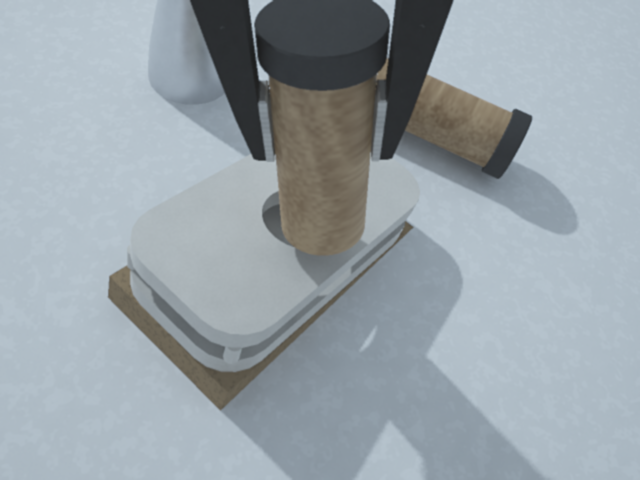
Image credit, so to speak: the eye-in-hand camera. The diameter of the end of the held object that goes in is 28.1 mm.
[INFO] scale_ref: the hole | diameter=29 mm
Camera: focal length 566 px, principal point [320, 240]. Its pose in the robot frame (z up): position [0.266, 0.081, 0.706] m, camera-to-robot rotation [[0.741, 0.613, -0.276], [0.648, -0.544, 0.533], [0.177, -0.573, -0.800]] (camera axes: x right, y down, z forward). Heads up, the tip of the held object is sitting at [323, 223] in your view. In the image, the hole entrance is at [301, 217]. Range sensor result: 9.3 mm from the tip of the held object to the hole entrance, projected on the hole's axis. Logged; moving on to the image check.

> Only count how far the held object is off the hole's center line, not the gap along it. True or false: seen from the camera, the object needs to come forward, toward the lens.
False

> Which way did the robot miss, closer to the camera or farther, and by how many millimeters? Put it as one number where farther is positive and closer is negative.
-8.0 mm

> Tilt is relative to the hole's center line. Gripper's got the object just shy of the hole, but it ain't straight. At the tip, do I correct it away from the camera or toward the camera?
Toward

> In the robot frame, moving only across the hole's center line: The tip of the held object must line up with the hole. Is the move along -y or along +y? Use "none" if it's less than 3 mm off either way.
+y

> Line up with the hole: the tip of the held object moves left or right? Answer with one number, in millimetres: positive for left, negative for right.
+7.7

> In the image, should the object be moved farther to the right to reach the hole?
No

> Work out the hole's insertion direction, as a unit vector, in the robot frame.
[0.00, -0.11, -0.99]

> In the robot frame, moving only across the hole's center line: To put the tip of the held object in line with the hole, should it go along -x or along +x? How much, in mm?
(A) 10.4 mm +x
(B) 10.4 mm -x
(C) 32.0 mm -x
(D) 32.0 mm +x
B

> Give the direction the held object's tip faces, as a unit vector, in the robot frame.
[0.19, 0.06, -0.98]

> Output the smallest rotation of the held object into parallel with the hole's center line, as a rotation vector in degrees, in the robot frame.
[-10, 11, -1]
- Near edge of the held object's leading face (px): [313, 254]
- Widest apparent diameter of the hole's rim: 81 px
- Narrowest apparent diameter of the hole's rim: 58 px
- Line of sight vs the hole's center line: 44.0°
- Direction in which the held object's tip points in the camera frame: [0.01, 0.65, 0.76]
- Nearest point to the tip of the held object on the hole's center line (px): [307, 199]
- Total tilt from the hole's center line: 14.7°
